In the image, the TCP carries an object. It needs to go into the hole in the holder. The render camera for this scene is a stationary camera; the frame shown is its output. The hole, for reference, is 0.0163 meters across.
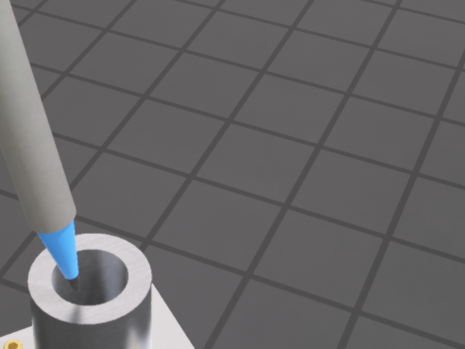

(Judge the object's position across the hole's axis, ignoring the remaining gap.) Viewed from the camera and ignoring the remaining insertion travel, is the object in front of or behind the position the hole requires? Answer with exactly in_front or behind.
in_front

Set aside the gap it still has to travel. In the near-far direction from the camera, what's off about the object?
It's too near the camera.

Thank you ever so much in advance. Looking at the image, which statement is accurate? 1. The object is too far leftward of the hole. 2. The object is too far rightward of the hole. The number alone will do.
1

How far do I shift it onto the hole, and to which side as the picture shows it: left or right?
2.7 mm to the right

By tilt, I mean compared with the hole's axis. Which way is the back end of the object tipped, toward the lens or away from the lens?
Away from the lens

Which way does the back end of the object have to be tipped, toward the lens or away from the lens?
Toward the lens

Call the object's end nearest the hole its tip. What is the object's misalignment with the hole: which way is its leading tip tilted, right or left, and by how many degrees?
Right, 11 degrees

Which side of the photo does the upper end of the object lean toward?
The left.
